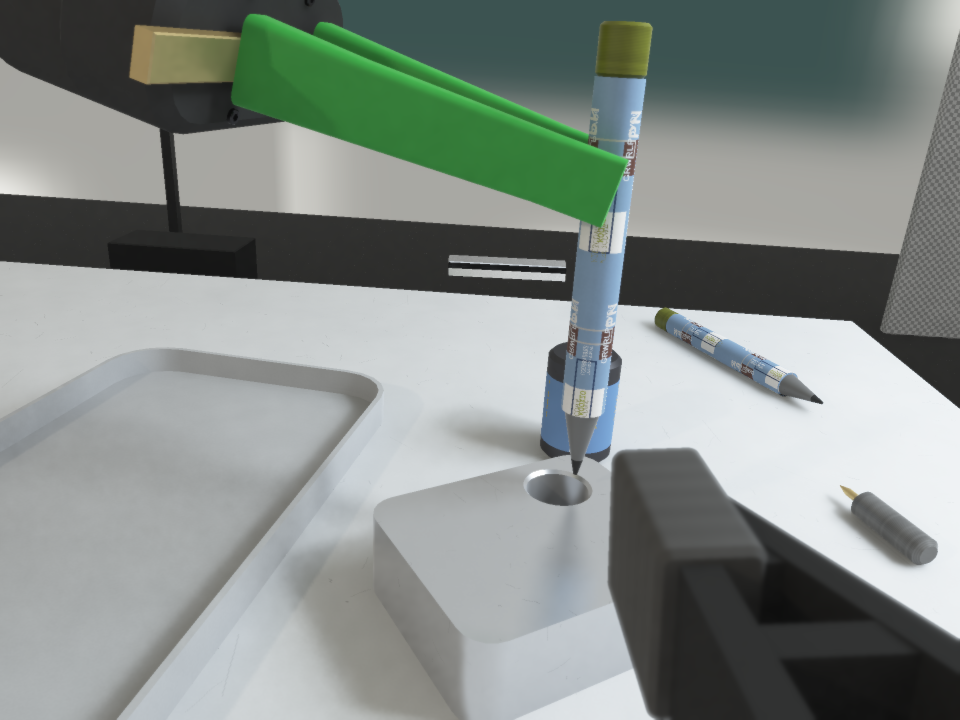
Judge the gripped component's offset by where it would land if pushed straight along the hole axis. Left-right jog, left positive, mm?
6 mm
